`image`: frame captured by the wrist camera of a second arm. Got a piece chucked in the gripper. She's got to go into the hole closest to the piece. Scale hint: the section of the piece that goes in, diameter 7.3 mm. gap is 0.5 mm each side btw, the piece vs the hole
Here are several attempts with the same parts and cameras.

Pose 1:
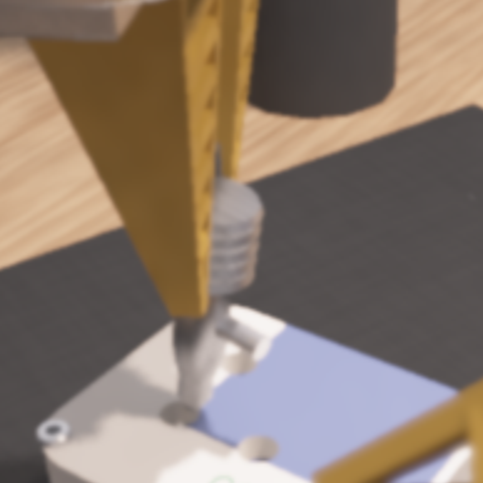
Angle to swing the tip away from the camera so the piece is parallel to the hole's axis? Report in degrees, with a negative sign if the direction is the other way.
-3
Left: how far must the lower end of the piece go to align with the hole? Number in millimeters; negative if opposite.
+3
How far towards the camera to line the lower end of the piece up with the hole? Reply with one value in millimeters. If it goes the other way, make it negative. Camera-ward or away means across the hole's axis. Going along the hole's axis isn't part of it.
-1
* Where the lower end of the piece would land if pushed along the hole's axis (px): [194, 413]

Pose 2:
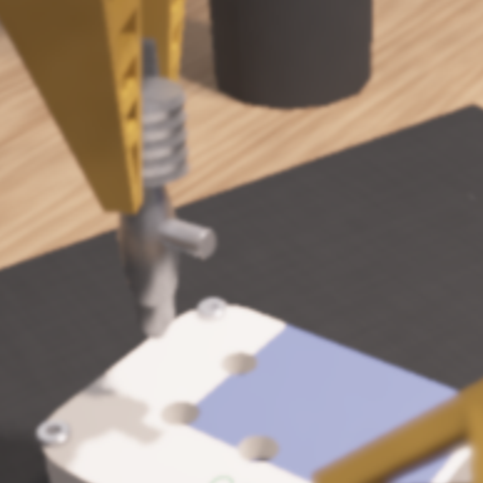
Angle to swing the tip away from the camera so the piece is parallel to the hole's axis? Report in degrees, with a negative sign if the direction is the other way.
+6
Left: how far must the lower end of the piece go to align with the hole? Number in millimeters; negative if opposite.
-2
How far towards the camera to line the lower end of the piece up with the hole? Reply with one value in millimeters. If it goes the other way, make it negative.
+4
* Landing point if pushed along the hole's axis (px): [166, 402]

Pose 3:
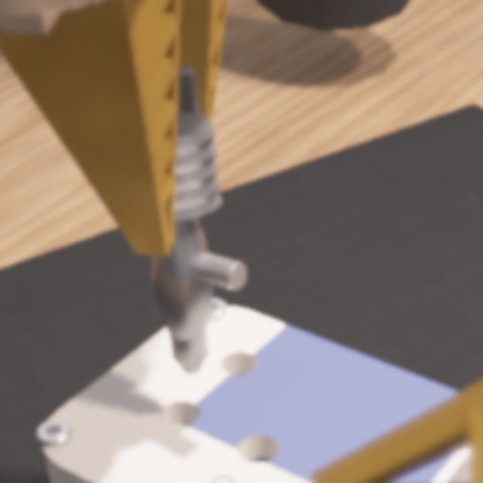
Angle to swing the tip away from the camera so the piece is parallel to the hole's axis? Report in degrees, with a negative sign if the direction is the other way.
+9
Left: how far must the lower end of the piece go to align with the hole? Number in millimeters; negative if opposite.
+4
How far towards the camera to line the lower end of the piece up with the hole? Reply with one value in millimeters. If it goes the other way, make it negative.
-2
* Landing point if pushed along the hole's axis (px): [197, 417]

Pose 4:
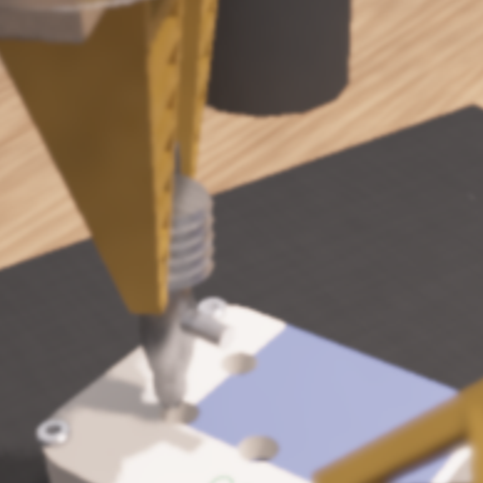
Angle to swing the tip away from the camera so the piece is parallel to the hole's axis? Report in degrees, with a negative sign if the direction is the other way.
-2
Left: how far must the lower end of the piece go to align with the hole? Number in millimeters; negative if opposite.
-2
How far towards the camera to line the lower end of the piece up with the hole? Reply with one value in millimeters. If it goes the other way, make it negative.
+1
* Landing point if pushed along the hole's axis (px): [171, 409]
